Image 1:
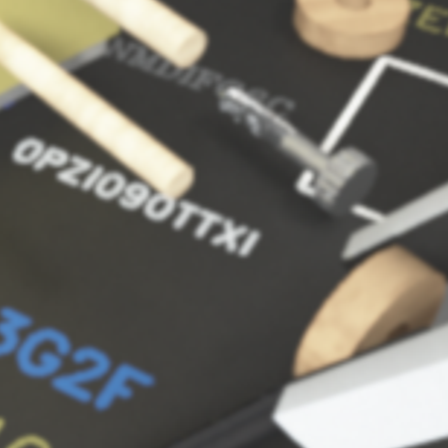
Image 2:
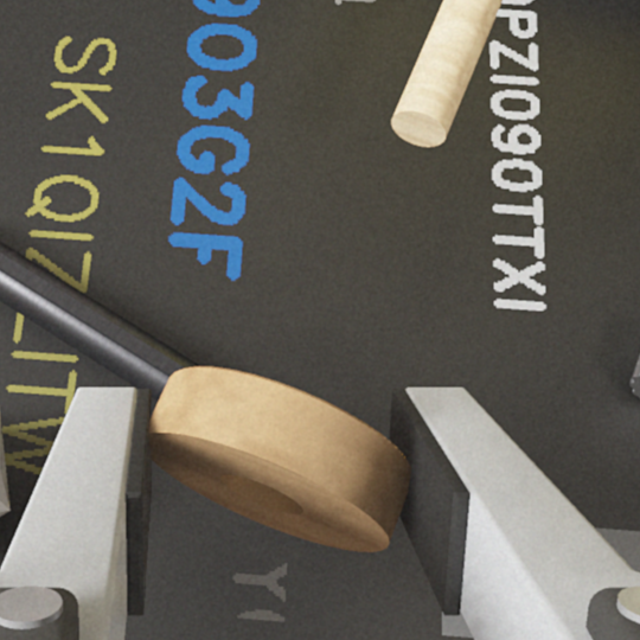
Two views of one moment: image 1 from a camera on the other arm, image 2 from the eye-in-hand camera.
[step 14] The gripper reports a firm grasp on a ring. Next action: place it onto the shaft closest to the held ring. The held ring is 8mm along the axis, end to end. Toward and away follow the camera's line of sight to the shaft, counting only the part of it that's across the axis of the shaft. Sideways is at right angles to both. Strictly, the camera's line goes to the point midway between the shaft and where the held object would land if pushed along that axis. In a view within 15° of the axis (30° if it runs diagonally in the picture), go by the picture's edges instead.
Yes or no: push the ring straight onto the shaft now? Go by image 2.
Yes. It's lined up and straight, so guide it straight on.
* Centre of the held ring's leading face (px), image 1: [352, 316]
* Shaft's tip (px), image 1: [179, 183]
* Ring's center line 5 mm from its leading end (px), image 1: [376, 334]
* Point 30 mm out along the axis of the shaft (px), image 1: [299, 277]
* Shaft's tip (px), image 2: [418, 129]
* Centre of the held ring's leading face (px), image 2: [288, 430]
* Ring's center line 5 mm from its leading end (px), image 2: [271, 471]
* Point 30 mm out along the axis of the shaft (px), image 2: [329, 339]
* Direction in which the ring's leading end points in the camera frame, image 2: [0.40, -0.86, 0.31]
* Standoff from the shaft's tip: 42 mm
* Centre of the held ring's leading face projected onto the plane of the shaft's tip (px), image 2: [418, 125]
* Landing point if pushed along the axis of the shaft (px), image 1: [178, 181]
